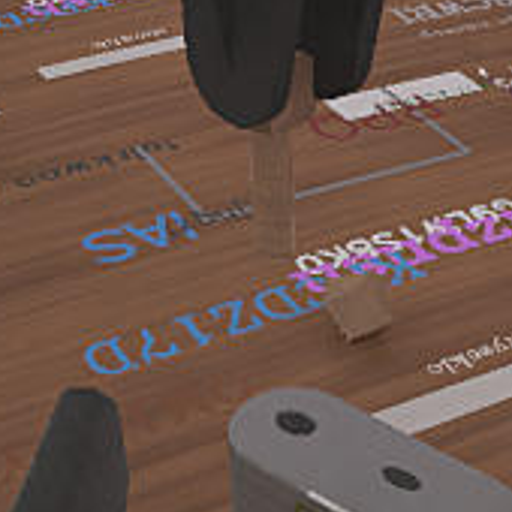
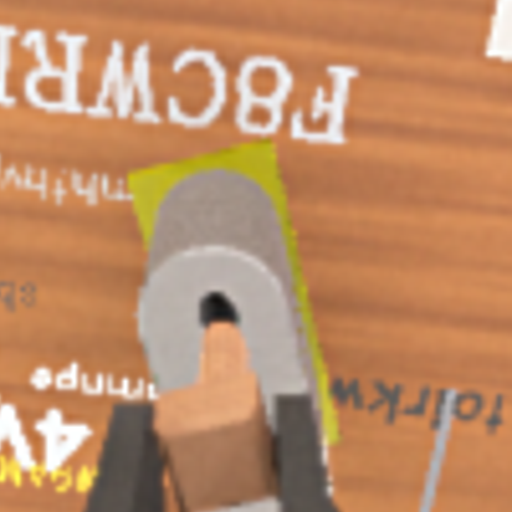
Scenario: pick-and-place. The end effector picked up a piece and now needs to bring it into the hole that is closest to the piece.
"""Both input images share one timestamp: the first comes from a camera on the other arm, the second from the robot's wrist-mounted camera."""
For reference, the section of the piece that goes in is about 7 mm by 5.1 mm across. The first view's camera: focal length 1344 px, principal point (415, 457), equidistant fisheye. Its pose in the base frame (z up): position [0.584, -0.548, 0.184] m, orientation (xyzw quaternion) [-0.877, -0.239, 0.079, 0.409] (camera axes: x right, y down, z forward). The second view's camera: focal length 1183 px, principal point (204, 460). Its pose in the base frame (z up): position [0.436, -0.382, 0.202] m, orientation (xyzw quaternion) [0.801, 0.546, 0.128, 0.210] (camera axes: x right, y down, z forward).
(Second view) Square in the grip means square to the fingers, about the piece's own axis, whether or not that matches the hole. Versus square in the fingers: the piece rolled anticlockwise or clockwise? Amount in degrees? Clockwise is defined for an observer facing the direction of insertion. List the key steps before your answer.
Across its leading end, its midline runs from (207, 352) to (242, 344)
Square in the fingers, that would run from (207, 349) to (242, 347)
So it's rolled about 11° anticlockwise
Answer: 11° anticlockwise
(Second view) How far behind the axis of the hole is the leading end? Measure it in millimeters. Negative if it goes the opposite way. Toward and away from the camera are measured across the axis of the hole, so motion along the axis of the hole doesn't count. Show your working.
The second view: leading end at (224, 348), hole at (217, 316)
The first view: leading end at (275, 252), hole at (295, 422)
Let g be the gap along the axis, d the offset away from the second view's camera, and s the offset to the right in the second view
s ≈ 1.0 mm
In the second view it looks 3.7 mm out along the axis: 0.37 g + 0.93 d - 0.01 s = 3.7
In the first view it looks 26.1 mm out along the axis: 0.77 g - 0.53 d + 0.35 s = 26.1
Solving: g = 28.4 mm, d = -7.3 mm
Answer: -7.3
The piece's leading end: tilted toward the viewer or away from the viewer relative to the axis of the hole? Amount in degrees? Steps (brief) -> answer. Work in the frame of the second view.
If it were straight, the piece would be seen about 23° from end-on
It's seen about 20° from end-on
Its rear end leans 23 - 20 = 3° toward the viewer, so its leading end points away from the viewer
Answer: 3° away
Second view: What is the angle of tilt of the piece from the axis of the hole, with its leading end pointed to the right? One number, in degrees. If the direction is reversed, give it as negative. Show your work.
Leading end at (224, 348)
30 mm back along its center line: (217, 455)
If it were straight, that would be at (222, 472)
The difference has a component of 4.8 px to the left
At about 10.57 px/mm, that's 4.8 / 10.57 = 0.5 mm
Its rear end leans asin(0.5 / 30) = 1° that way, so its leading end points to the right
Answer: 1
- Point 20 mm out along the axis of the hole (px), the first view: (296, 321)
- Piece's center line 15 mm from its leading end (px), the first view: (270, 164)
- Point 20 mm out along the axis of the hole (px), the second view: (215, 375)
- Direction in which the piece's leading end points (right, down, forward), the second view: [0.04, -0.42, 0.91]
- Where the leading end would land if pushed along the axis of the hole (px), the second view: (226, 267)
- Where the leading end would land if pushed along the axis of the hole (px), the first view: (276, 396)
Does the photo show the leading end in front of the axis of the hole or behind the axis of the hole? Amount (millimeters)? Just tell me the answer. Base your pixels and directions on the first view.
6.6 mm behind
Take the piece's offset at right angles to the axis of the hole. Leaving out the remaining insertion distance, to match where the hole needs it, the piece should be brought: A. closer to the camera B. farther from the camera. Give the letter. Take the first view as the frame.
A
